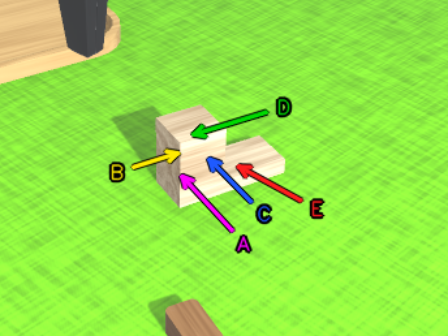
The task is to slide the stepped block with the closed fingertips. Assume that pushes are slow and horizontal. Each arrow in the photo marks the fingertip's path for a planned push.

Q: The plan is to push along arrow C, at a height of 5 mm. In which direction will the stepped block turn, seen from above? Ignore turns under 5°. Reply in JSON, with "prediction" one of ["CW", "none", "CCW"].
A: {"prediction": "CCW"}
